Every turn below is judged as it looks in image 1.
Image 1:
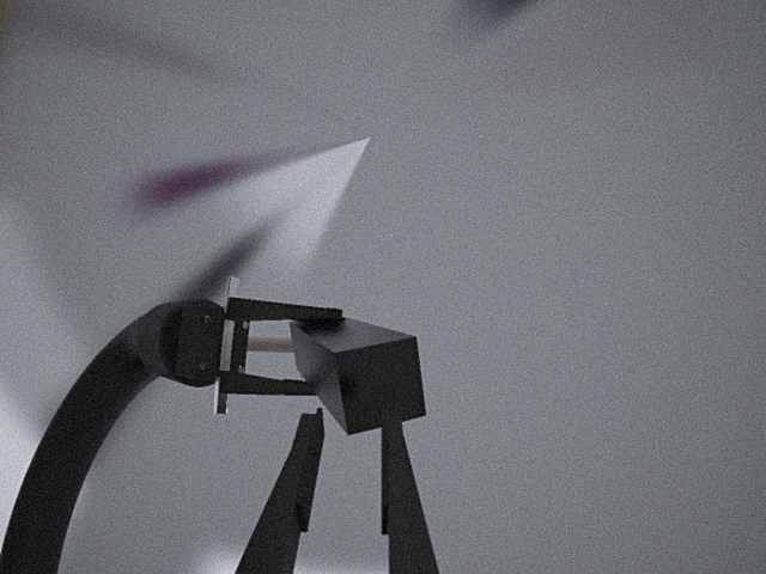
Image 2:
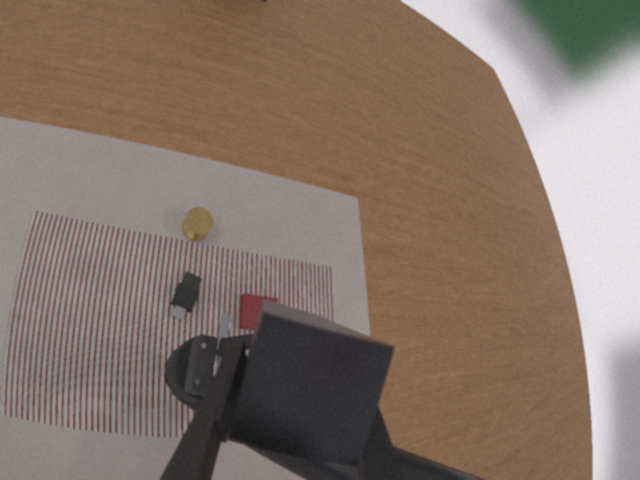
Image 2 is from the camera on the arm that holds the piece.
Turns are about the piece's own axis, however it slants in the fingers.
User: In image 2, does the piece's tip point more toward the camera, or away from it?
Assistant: Away
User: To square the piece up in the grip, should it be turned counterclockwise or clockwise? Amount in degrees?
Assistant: 16° clockwise
